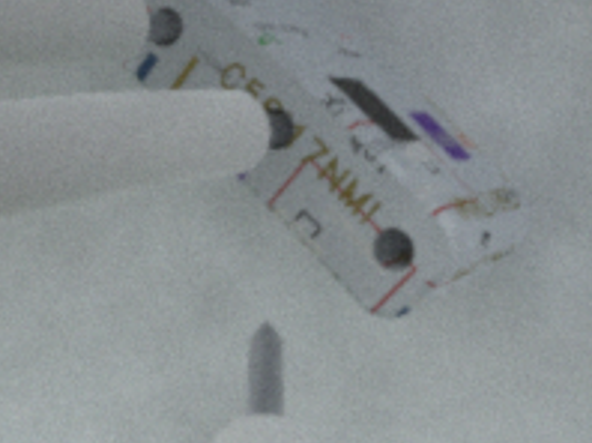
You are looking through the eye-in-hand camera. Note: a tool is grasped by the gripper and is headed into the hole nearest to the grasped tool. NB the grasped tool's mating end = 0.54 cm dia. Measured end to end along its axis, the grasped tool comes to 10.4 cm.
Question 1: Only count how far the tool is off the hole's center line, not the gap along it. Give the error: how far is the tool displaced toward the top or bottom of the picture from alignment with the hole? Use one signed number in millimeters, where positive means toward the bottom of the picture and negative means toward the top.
+4 mm

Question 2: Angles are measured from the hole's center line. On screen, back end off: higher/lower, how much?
Lower, 23°

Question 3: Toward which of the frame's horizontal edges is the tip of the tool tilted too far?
Toward the top edge

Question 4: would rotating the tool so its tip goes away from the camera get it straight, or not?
no

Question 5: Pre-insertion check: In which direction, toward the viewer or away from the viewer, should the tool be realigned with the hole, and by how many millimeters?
Toward the viewer, 24 mm

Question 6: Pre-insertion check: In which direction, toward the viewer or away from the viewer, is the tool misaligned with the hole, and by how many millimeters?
Away from the viewer, 24 mm

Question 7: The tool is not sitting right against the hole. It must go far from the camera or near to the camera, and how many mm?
Near to the camera, by 24 mm.
